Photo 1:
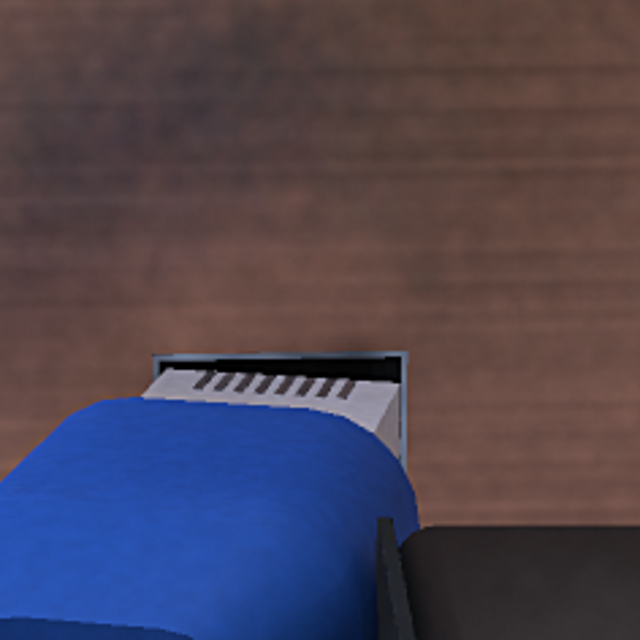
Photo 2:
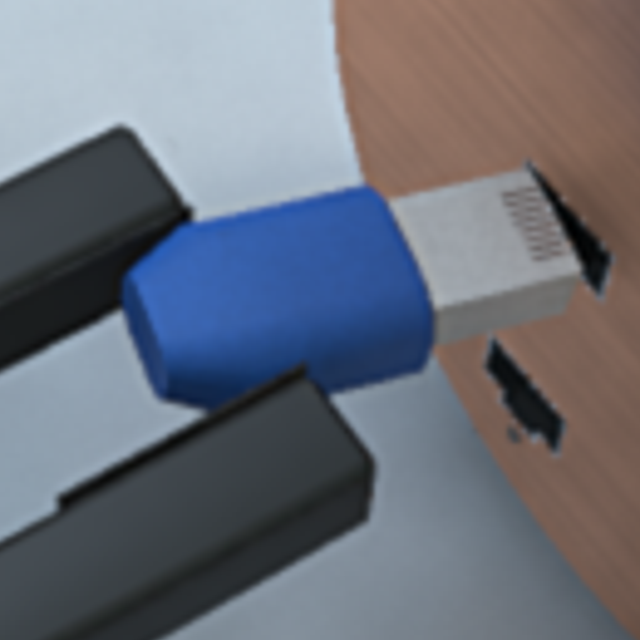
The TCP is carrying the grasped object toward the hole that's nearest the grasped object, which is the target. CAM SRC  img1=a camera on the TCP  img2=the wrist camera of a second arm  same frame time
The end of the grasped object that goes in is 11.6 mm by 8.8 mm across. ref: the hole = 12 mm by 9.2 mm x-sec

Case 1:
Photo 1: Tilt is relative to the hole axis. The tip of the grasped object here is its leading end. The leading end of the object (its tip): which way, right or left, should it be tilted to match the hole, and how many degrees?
Left, 12°
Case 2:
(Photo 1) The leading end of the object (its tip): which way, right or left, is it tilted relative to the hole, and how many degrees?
Right, 12°
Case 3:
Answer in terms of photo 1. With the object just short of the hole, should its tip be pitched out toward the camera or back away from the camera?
Out toward the camera
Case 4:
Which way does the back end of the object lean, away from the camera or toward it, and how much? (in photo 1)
Toward the camera, 9 degrees.
